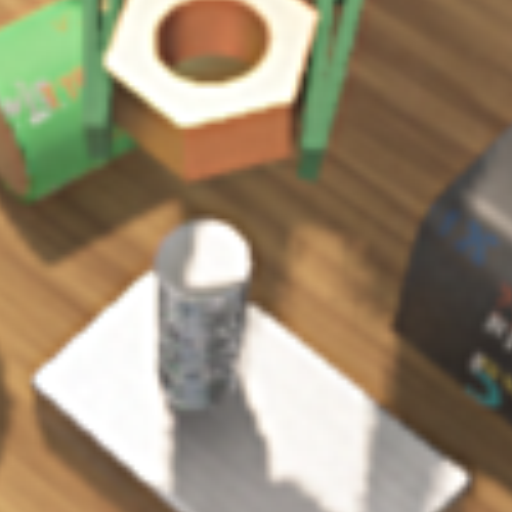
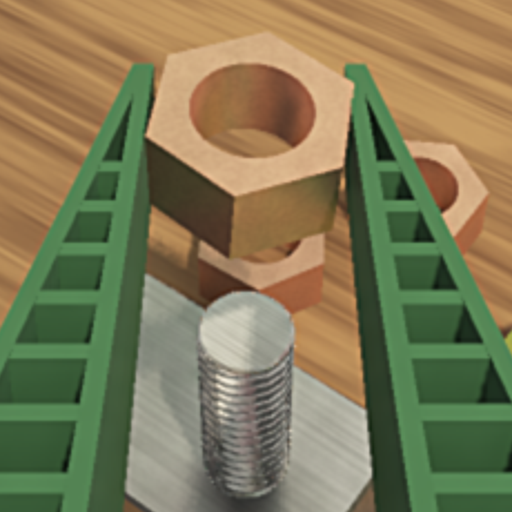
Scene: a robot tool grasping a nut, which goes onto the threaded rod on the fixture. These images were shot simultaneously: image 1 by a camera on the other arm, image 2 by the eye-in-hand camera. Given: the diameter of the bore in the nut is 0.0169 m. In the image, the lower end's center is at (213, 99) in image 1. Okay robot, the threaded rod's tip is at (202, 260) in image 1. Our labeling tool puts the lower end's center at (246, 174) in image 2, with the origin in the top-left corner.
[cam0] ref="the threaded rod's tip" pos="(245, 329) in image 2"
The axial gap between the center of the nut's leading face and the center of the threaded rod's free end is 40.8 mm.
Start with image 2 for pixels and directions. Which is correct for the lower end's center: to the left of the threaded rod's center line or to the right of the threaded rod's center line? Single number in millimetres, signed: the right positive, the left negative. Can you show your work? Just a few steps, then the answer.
Lower end at (246, 174), threaded rod at (245, 329)
Gap along the axis ≈ 40.8 mm
Pushed straight on, it lands at (246, 343)
Its miss has a component of 0.9 px to the right
Scale that way ≈ 6.29 px/mm
Offset = 0.9 / 6.29 = 0.1 mm
Final answer: 0.1
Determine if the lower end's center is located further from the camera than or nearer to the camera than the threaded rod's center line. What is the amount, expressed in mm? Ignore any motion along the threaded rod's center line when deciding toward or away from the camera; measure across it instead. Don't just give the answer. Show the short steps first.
Image 2: lower end at (246, 174), threaded rod at (245, 329)
Image 1: lower end at (213, 99), threaded rod at (202, 260)
Let g be the gap along the axis, d the offset away from image 2's camera, and s the offset to the right in image 2
s ≈ 0.1 mm
In image 2 it looks 20.9 mm out along the axis: 0.56 g + 0.83 d = 20.9
In image 1 it looks 23.1 mm out along the axis: 0.51 g - 0.86 d + 0.04 s = 23.1
Solving: g = 41.0 mm, d = -2.5 mm
Final answer: nearer, 2.5 mm
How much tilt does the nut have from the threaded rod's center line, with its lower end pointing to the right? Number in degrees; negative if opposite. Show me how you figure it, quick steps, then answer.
Lower end at (246, 174)
10 mm back along its center line: (250, 127)
If it were straight, that would be at (246, 125)
The difference has a component of 4.5 px to the right
At about 7.47 px/mm, that's 4.5 / 7.47 = 0.6 mm
Its back end leans asin(0.6 / 10) = 3° that way, so its lower end points to the left
Final answer: -3
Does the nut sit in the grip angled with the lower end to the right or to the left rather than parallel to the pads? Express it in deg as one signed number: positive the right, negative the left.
-3
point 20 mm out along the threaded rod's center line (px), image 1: (206, 193)
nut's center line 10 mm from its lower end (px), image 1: (211, 55)
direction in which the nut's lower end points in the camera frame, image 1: [0.10, 0.51, 0.85]
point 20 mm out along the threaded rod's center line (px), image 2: (245, 252)
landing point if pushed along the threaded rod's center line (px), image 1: (203, 246)
